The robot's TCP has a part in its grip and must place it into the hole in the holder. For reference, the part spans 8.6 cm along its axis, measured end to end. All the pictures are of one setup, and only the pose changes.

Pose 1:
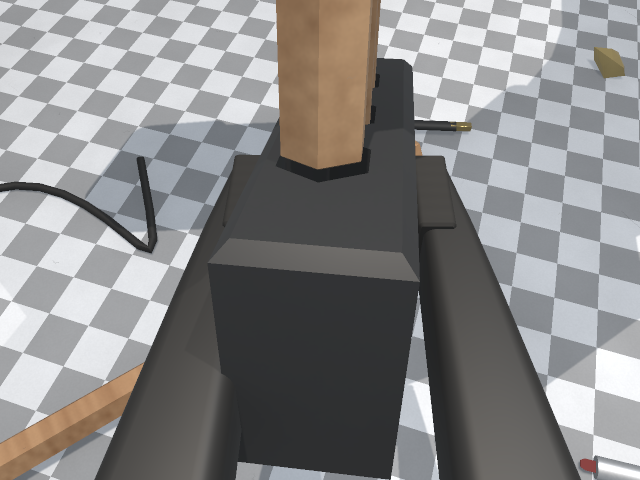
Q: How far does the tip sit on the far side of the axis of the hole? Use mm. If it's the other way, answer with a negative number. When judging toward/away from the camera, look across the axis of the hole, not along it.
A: 0.3
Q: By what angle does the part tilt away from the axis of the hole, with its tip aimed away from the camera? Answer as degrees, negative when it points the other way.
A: 0

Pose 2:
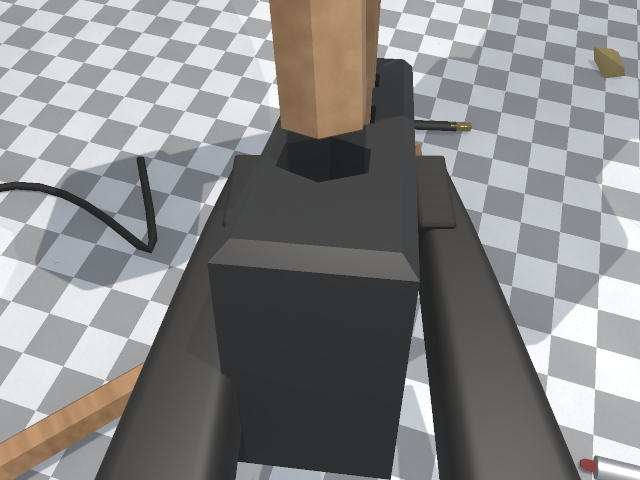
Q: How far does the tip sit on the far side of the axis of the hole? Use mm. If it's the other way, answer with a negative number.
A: 1.8
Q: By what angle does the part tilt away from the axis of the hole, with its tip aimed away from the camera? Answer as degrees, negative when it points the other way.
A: 0
